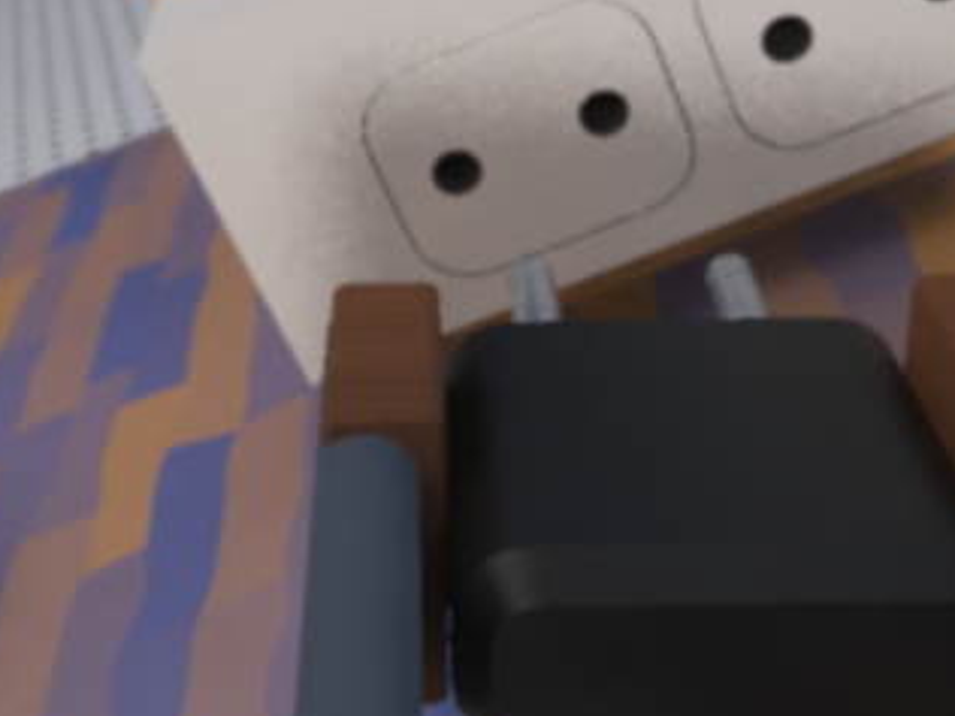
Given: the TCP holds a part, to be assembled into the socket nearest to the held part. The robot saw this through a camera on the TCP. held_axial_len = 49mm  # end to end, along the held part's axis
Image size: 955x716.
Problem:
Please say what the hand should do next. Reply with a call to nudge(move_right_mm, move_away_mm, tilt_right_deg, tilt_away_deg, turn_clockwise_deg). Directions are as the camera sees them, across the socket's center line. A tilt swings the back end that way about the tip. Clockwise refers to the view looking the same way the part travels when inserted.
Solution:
nudge(-5.6, 0.8, 3, 0, -22)
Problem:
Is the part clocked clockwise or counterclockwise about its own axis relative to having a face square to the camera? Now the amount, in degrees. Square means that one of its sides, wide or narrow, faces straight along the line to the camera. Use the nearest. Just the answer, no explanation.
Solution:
15° clockwise
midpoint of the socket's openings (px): (530, 143)
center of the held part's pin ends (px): (628, 273)
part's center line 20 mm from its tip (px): (664, 401)
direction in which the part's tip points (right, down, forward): [0.01, -0.35, 0.94]
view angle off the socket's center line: 27°
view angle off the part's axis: 33°
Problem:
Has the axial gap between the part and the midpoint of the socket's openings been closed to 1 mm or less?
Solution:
no
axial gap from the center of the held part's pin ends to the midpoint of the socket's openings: 34.4 mm
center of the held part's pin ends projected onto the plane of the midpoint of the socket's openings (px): (573, 122)
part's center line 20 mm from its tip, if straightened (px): (675, 398)
